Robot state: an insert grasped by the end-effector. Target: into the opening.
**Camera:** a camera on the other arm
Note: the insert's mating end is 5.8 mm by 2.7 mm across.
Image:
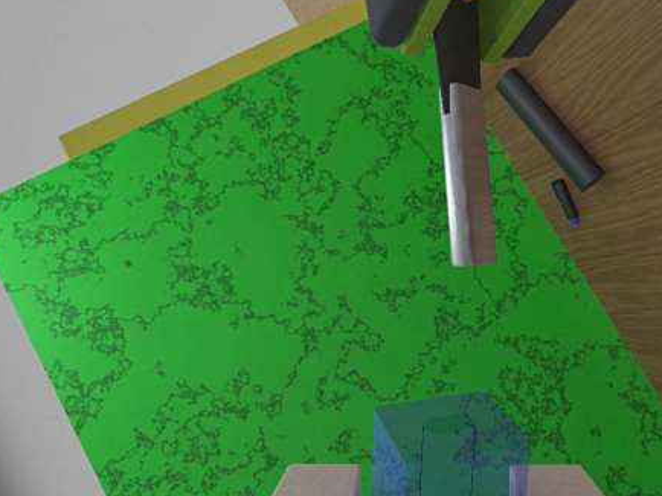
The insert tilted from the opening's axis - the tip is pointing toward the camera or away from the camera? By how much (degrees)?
toward, 14°
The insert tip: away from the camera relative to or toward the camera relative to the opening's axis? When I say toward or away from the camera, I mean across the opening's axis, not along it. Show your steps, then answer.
Tip at (475, 265), opening at (449, 423)
Gap along the axis ≈ 18.6 mm
Pushed straight in, it lands at (464, 441)
Its miss has a component of 16.1 px toward the camera
Scale that way ≈ 5.42 px/mm
Offset = 16.1 / 5.42 = 3.0 mm
Final answer: toward
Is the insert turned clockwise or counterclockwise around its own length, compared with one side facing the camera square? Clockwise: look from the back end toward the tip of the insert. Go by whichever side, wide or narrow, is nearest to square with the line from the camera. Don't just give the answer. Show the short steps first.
Across its tip, its midline runs from (463, 265) to (486, 264)
Square to the camera, that would run from (461, 265) to (489, 264)
So it's rolled about 35° clockwise
Final answer: clockwise
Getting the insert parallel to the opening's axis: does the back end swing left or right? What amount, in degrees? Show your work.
Tip at (475, 265)
20 mm back along its center line: (459, 71)
If it were straight, that would be at (487, 58)
The difference has a component of 27.8 px left
At about 10.13 px/mm, that's 27.8 / 10.13 = 2.7 mm
Its back end leans asin(2.7 / 20) = 8° that way, so its tip points right
Final answer: right, 8°
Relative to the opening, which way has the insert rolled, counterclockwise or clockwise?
counterclockwise
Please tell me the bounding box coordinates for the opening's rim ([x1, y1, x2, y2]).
[423, 414, 476, 433]
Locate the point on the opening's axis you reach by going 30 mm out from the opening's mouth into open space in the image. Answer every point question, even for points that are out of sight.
(465, 147)
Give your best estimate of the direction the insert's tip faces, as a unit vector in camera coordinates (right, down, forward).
[0.06, 0.99, -0.15]
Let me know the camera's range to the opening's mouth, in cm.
6.4 cm
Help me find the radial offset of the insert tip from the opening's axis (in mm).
3.4 mm
